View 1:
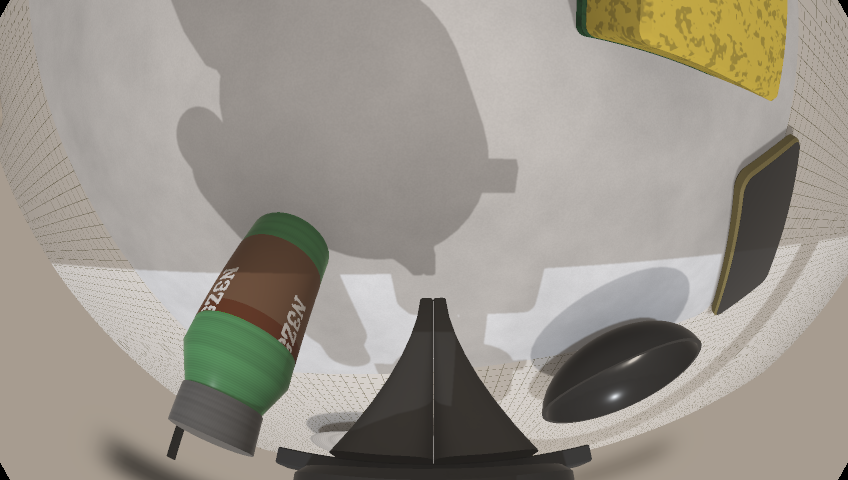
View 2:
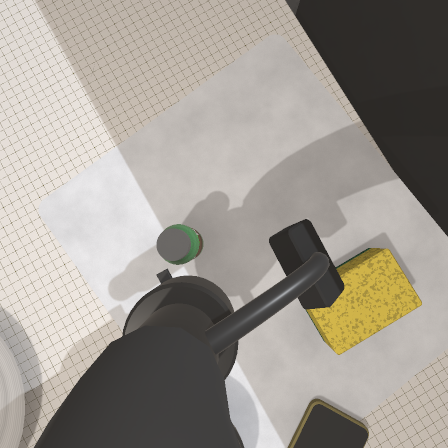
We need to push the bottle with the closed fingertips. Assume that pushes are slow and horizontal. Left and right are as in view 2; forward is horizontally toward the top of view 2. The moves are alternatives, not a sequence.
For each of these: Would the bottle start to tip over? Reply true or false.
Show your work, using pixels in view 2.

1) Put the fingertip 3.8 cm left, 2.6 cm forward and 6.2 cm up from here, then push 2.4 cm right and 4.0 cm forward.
Center of mass: (181, 244)
Path: (146, 290) to (174, 244)
The push is 7.8 cm up, and the edge of the base is 1.9 cm past the center of mass.
Tipping takes table friction over about 0.2, and most tables have more.
Answer: true

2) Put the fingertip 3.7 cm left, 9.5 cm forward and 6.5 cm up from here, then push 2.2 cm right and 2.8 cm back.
Center of mass: (181, 244)
Path: (148, 212) to (172, 243)
The push is 8.1 cm up, and the edge of the base is 1.9 cm past the center of mass.
Tipping takes table friction over about 0.2, and most tables have more.
Answer: true
